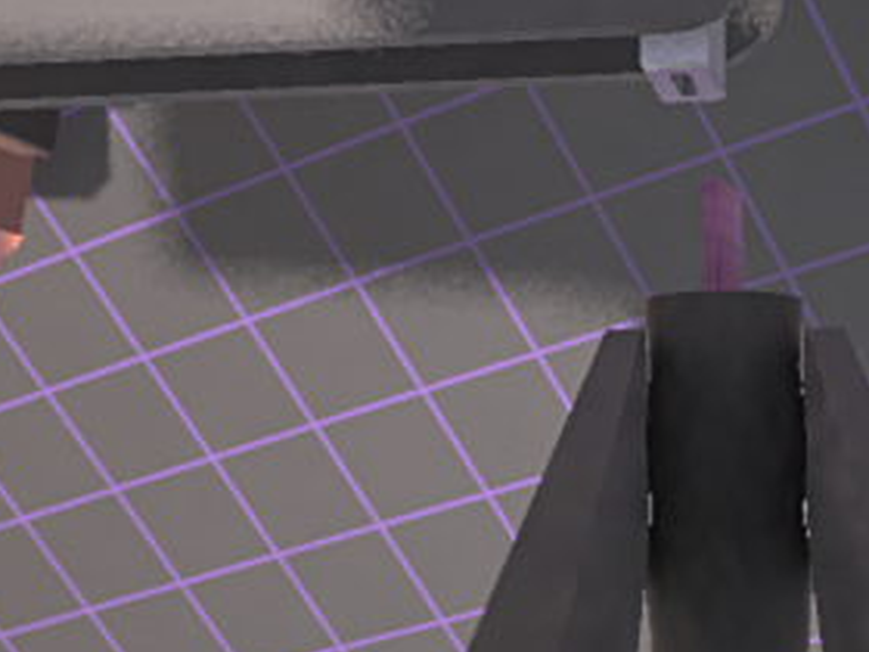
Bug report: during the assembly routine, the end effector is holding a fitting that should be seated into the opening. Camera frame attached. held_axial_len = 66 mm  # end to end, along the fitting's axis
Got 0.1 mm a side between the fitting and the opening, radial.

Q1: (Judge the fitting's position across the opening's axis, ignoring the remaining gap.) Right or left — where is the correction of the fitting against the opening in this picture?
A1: Left
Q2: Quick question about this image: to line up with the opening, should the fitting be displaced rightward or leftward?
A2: It should be displaced leftward.
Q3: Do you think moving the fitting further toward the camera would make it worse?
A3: Yes
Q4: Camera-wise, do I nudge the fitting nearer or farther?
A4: farther
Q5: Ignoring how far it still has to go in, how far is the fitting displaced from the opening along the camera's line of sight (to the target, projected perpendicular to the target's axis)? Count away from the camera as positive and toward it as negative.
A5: -4 mm
